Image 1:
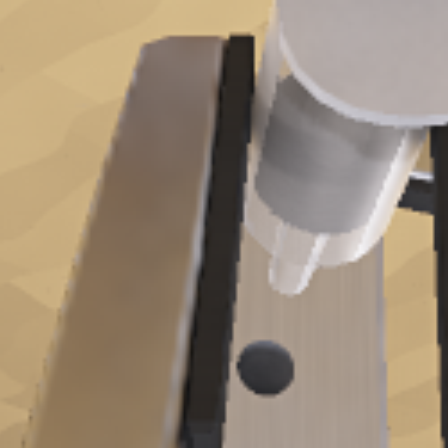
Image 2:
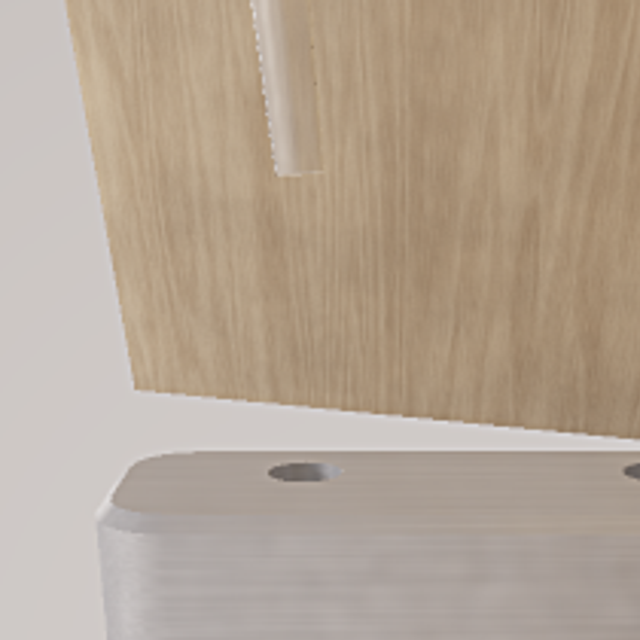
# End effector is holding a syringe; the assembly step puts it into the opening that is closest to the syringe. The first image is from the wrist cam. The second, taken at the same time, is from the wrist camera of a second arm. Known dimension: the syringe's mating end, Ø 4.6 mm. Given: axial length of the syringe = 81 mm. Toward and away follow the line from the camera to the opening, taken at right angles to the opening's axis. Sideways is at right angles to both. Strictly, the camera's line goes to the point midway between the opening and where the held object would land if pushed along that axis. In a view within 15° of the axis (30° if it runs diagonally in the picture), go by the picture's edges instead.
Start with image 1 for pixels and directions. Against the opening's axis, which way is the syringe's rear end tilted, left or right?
Left
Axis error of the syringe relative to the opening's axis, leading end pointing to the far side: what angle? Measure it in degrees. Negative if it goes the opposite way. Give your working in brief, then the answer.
If it were straight, the syringe would be seen about 27° from end-on
It's seen about 19° from end-on
Its rear end leans 27 - 19 = 8° to the near side, so its leading end points to the far side
Final answer: +8
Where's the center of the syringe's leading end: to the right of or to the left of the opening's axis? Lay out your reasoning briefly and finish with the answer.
Leading end at (288, 275), opening at (265, 367)
Gap along the axis ≈ 22.5 mm
Pushed straight in, it lands at (240, 364)
Its miss has a component of 23.7 px left
Scale that way ≈ 9.84 px/mm
Offset = 23.7 / 9.84 = 2.4 mm
Final answer: Left
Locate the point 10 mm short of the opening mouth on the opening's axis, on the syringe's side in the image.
(287, 331)
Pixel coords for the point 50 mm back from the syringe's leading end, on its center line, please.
(364, 36)
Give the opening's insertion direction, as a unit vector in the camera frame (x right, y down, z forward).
[-0.24, 0.50, 0.83]
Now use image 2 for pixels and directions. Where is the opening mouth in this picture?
(304, 472)
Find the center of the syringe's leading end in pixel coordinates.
(300, 173)
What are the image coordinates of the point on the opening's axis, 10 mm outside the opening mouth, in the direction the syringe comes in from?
(300, 346)
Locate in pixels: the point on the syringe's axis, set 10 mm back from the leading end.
(284, 30)
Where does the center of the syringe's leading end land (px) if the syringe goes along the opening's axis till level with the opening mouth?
(309, 463)
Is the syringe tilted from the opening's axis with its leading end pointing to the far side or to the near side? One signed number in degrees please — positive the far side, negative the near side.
-7
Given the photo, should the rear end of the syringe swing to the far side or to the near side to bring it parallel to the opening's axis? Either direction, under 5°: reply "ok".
Near side
